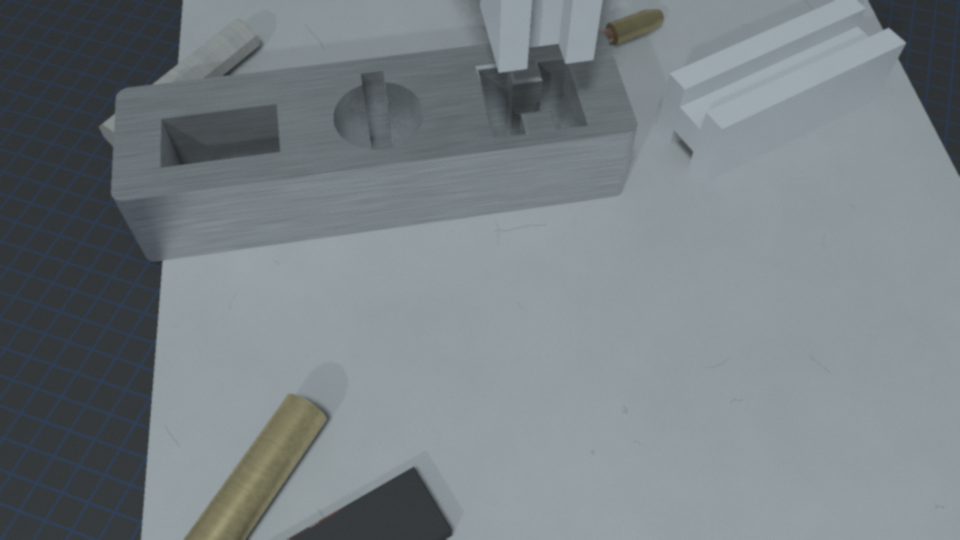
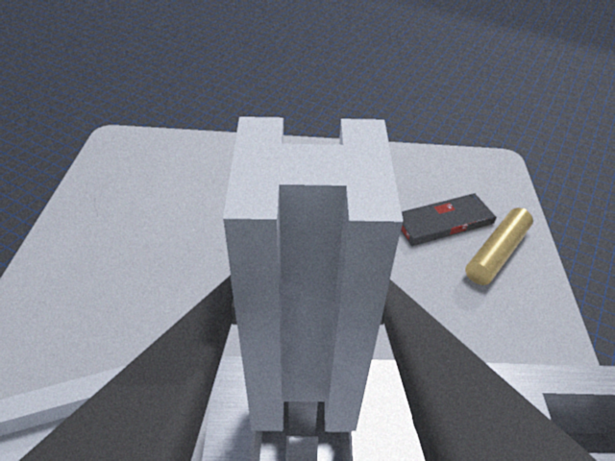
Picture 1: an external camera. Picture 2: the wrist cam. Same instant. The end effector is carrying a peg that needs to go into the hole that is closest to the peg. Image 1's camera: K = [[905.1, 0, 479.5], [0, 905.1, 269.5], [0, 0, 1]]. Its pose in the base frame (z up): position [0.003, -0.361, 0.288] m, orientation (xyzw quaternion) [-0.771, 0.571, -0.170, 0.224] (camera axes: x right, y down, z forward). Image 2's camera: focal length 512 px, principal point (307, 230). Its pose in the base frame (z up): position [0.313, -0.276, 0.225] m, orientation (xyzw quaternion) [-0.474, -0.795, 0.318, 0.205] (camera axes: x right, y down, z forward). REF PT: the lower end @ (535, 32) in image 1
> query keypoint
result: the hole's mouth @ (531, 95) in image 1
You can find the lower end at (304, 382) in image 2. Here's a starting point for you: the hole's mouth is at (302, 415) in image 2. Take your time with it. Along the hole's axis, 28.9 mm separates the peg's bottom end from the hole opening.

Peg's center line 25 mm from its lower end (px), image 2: (305, 342)
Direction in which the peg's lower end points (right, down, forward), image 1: [-0.01, 0.54, 0.84]
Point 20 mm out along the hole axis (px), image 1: (535, 55)
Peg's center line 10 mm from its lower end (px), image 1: (537, 10)
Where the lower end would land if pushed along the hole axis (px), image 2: (302, 420)
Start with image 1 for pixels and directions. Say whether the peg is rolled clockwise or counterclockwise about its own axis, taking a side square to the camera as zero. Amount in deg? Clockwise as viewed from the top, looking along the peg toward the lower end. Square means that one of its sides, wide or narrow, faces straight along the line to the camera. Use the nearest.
15.9° counterclockwise
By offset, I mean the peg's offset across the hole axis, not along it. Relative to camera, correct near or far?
Near
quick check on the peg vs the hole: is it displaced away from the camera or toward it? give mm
away from the camera, 2 mm
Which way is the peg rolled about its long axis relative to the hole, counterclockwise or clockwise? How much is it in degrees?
0.8° counterclockwise
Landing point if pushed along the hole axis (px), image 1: (531, 91)
